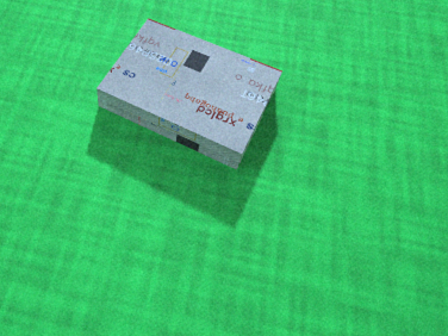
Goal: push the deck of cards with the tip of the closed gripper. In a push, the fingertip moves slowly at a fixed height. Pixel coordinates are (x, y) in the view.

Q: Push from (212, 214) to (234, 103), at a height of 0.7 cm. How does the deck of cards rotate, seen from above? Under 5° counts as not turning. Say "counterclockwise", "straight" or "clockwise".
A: counterclockwise
